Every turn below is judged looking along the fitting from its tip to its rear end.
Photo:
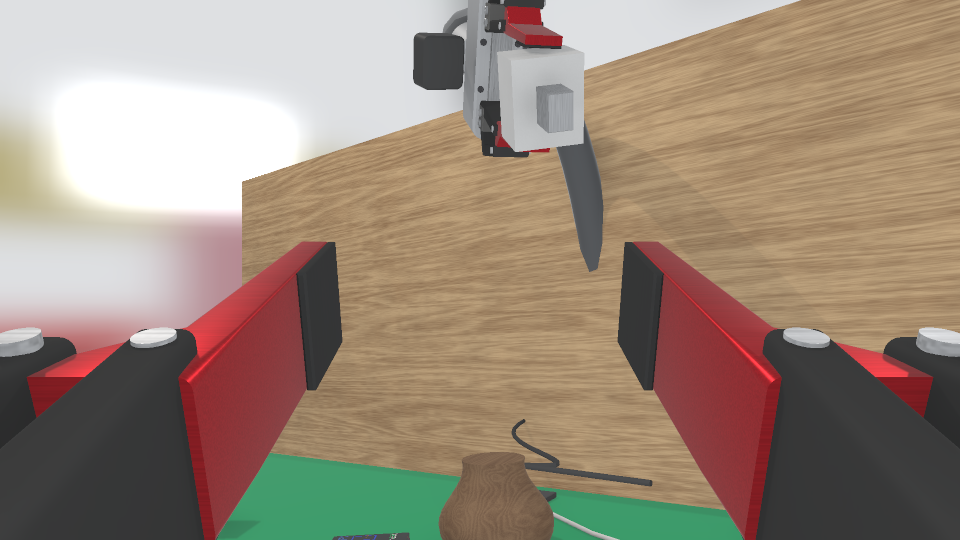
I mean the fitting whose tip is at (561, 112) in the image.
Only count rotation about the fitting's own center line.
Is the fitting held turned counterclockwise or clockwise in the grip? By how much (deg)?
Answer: 8 deg counterclockwise
